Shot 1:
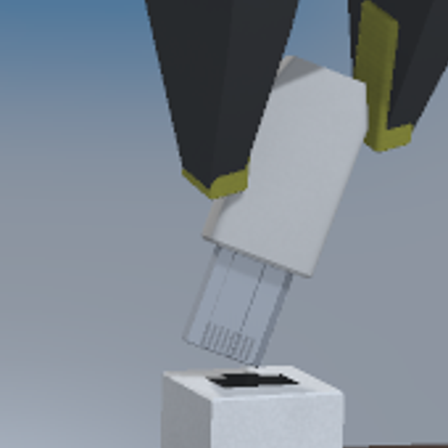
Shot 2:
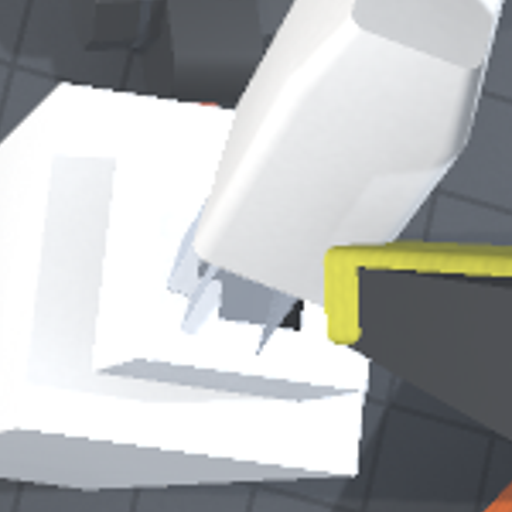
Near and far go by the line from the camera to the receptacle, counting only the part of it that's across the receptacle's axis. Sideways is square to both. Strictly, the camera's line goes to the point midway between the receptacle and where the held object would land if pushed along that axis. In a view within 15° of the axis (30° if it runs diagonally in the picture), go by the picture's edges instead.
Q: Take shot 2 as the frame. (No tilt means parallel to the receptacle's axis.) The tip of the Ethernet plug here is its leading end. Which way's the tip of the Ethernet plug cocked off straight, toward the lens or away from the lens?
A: Toward
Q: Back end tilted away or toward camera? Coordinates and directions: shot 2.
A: away
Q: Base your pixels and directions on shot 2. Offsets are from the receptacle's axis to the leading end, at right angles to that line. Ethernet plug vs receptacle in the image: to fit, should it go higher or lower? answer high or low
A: high
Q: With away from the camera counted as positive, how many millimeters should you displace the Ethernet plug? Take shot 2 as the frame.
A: 5.1 mm
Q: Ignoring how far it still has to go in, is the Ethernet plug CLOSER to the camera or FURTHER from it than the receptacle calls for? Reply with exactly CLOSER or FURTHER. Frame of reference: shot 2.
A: CLOSER
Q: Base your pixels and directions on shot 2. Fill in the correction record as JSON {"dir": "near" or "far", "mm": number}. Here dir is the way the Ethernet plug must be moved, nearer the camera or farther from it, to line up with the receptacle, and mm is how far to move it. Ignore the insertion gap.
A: {"dir": "far", "mm": 5.1}
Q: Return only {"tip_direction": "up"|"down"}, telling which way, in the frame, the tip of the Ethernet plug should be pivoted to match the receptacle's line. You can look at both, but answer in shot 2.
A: {"tip_direction": "up"}
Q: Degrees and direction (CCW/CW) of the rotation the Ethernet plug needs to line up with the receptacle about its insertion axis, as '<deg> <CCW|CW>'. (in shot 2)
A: 15 CCW
